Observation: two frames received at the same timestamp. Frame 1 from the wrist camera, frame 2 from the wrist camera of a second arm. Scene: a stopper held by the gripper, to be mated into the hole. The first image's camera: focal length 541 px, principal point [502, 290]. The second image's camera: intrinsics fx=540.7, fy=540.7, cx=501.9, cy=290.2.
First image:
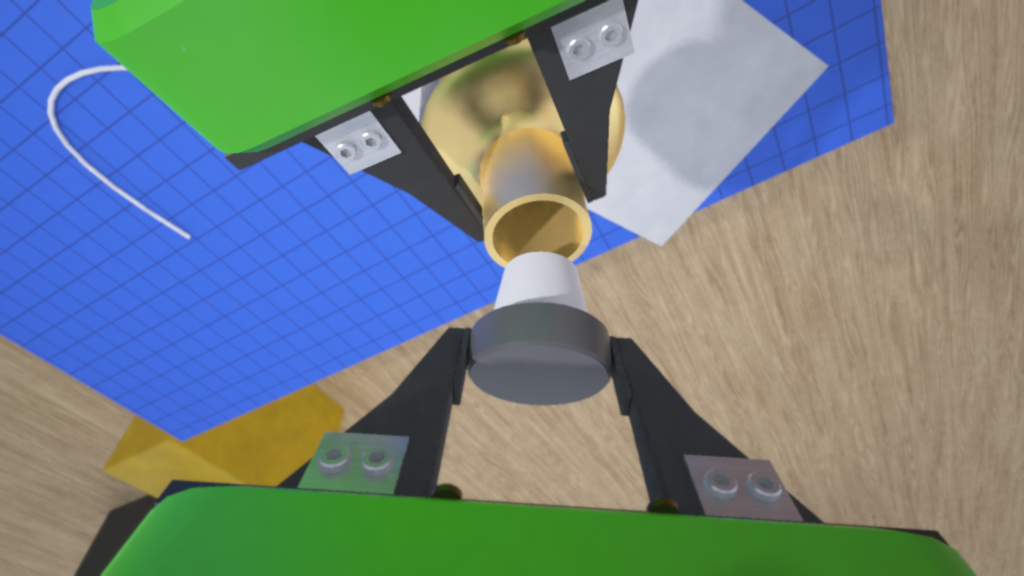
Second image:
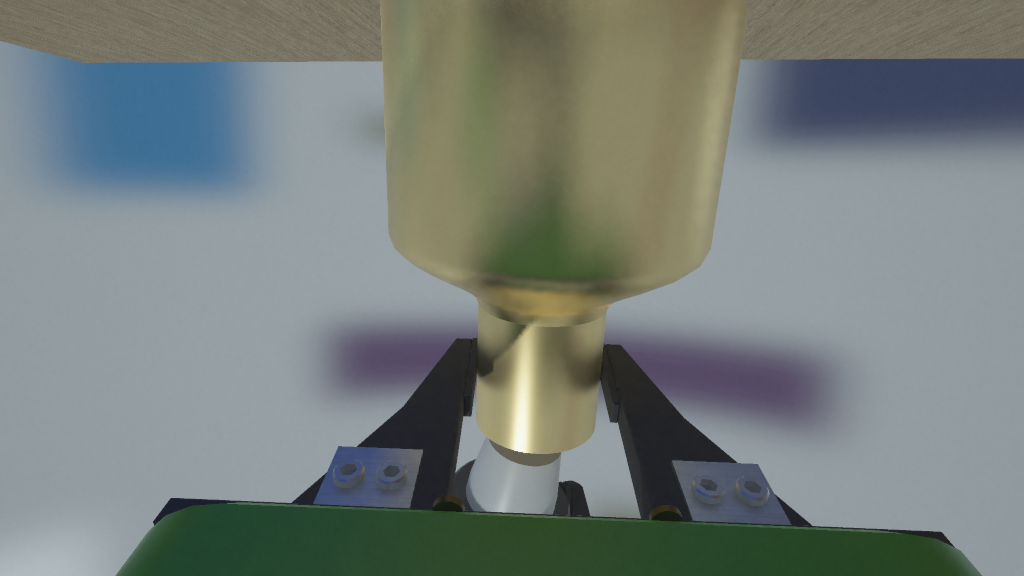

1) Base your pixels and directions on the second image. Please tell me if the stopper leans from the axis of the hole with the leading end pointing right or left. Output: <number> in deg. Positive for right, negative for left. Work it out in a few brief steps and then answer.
Leading end at [525, 439]
20 mm back along its center line: [511, 490]
If it were straight, that would be at [522, 495]
The difference has a component of 10.8 px left
At about 3.2 px/mm, that's 10.8 / 3.2 = 3.4 mm
Its rear end leans asin(3.4 / 20) = 10° that way, so its leading end points right
=> +10
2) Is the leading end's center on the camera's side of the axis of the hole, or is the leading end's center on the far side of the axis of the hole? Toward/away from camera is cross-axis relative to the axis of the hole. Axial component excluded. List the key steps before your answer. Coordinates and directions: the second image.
The second image: leading end at [525, 439], hole at [535, 418]
The first image: leading end at [540, 274], hole at [538, 236]
Let g be the gap along the axis, d the offset away from the second image's camera, and s the offset to the right in the second image
s ≈ -2.6 mm
In the second image it looks 6.6 mm out along the axis: 0.85 g - 0.52 d - 0.01 s = 6.6
In the first image it looks 11.6 mm out along the axis: 0.68 g + 0.7 d - 0.21 s = 11.6
Solving: g = 10.9 mm, d = 5.2 mm
=> Far side
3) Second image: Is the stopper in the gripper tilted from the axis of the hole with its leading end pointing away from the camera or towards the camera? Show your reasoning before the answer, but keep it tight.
Leading end at [525, 439]
20 mm back along its center line: [511, 490]
If it were straight, that would be at [522, 495]
The difference has a component of 2.7 px away from the camera
At about 2.14 px/mm, that's 2.7 / 2.14 = 1.3 mm
Its rear end leans asin(1.3 / 20) = 4° that way, so its leading end points towards the camera
=> Towards
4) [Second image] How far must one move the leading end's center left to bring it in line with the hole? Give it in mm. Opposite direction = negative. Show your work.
Leading end at [525, 439], hole at [535, 418]
Gap along the axis ≈ 10.8 mm
Pushed straight in, it lands at [526, 408]
Its miss has a component of 9.1 px left
Scale that way ≈ 3.47 px/mm
Offset = 9.1 / 3.47 = 2.6 mm
=> -2.6
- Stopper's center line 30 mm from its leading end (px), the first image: [539, 362]
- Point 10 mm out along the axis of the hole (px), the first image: [541, 259]
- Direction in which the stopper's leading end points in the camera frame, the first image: [0.06, -0.83, 0.56]
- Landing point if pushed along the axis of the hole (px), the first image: [537, 250]
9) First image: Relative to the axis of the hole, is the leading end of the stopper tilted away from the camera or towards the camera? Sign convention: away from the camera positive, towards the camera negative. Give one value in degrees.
-6
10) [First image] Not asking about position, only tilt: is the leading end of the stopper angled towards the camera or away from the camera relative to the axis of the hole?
Towards
